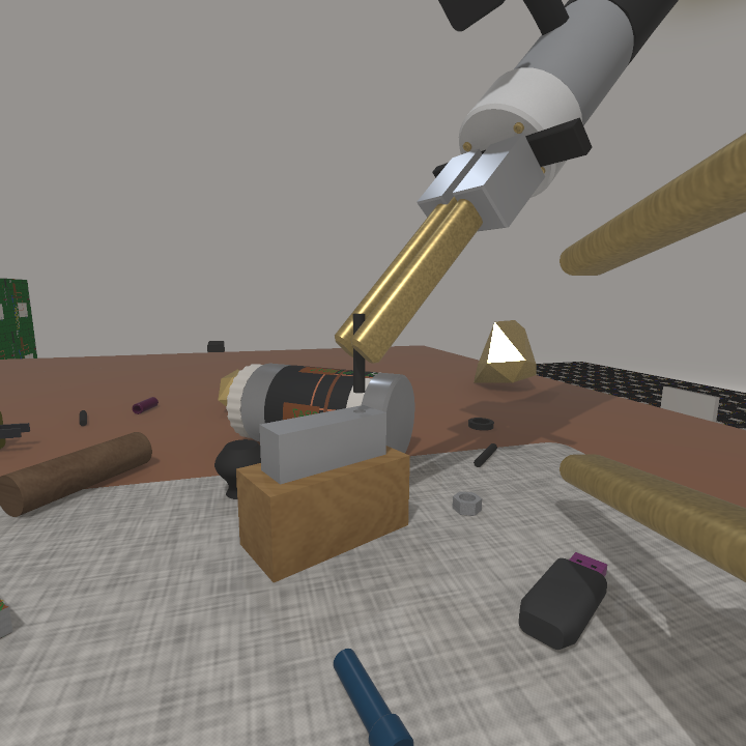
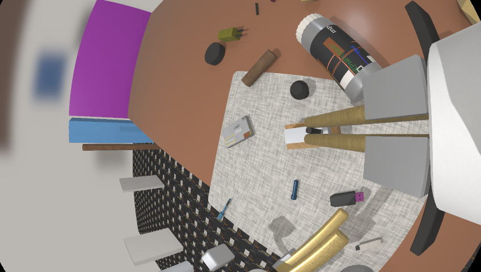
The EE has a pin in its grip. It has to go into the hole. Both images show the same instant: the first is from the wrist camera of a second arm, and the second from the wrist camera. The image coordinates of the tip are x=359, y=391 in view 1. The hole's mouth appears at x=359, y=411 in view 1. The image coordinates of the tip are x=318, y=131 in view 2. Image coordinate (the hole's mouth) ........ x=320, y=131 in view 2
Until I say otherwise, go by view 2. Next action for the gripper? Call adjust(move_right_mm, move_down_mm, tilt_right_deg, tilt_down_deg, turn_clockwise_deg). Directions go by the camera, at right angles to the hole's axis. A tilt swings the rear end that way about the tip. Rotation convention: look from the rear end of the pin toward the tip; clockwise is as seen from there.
adjust(0.2, 0.0, 0, 0, 0)
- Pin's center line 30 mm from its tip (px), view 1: x=359, y=327
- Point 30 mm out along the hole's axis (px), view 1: x=359, y=347
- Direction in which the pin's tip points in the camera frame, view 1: [0.00, 0.98, 0.18]
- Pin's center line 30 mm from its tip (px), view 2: x=310, y=130
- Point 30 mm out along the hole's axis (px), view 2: x=313, y=131
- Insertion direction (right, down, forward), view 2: [0.68, 0.02, 0.74]
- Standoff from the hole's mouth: 9.3 mm
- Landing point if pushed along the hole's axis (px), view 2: x=320, y=131
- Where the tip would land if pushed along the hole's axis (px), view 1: x=359, y=411
